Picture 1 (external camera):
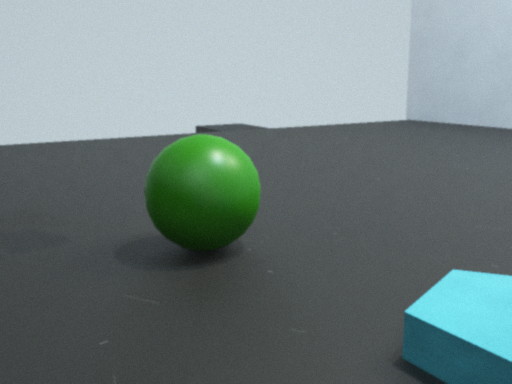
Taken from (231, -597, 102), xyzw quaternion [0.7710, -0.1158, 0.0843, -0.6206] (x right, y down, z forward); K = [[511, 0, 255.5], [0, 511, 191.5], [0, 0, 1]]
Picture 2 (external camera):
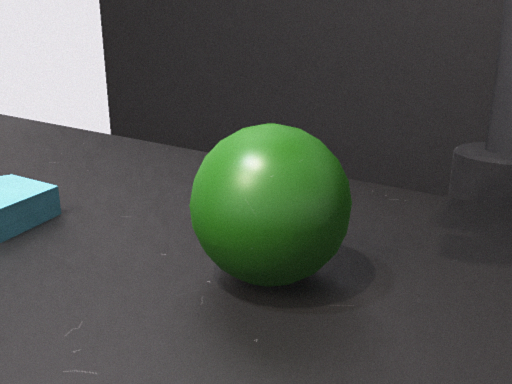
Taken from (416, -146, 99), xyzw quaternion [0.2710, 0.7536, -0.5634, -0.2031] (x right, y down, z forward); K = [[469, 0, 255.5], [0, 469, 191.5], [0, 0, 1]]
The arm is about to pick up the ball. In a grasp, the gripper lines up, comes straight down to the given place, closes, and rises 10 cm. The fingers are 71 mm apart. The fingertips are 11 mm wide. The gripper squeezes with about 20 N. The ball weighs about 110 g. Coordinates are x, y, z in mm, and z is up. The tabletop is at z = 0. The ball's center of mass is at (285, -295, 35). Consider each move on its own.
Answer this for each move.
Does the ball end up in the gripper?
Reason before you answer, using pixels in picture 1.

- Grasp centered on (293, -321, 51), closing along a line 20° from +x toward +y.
Open fingertips: (167, 181) and (274, 166)
Their height above the table: 51 mm
Way in: clear.
The fingers overlap it by 11 mm from their tips.
They meet a corner or a slope.
That's too steep for friction to hold.
Answer: No.

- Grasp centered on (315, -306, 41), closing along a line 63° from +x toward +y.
Open fingertips: (241, 195) and (264, 172)
Their height above the table: 41 mm
Way in: clear.
The fingers overlap it by 17 mm from their tips.
They meet a corner or a slope.
That's too steep for friction to hold.
Answer: No.
